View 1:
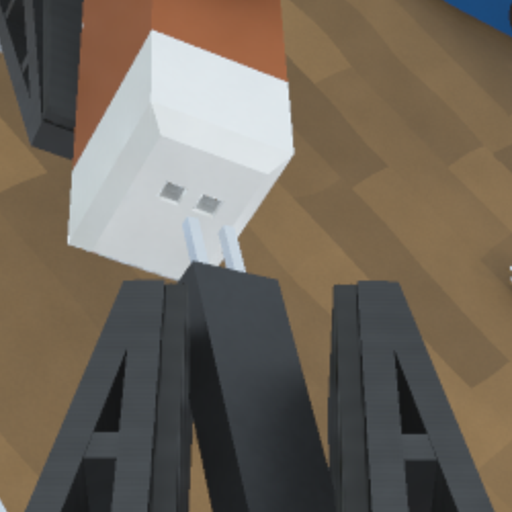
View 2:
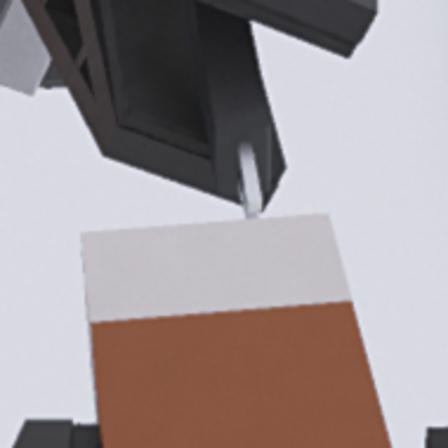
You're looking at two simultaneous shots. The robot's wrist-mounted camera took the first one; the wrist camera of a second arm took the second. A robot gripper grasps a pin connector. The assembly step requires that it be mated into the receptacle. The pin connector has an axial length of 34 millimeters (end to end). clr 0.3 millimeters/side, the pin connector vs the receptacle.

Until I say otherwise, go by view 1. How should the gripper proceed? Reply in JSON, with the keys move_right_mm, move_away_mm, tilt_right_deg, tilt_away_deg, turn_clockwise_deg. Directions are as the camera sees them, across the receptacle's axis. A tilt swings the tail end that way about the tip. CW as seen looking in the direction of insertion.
{"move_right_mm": -1.5, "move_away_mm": 2.5, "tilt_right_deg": -9, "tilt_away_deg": -5, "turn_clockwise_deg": -1}

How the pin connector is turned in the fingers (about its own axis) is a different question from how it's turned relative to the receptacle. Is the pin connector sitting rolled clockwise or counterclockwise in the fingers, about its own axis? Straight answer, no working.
Clockwise

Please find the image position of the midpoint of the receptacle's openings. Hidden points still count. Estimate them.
(190,199)

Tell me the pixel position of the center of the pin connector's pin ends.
(208,225)

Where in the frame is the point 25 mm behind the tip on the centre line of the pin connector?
(265,467)

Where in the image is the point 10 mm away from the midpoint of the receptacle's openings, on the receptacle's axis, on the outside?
(191,278)

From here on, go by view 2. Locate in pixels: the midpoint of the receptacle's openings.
(228,276)

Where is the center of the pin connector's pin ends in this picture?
(255,222)

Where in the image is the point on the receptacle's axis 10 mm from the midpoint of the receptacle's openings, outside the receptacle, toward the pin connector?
(212,199)

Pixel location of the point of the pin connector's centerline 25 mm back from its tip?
(216,13)

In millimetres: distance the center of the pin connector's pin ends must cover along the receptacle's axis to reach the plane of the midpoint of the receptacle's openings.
6.2 mm

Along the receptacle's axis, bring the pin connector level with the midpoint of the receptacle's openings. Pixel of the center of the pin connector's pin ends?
(266,270)

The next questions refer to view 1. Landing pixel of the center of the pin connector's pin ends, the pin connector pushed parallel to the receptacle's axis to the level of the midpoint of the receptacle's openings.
(207,177)
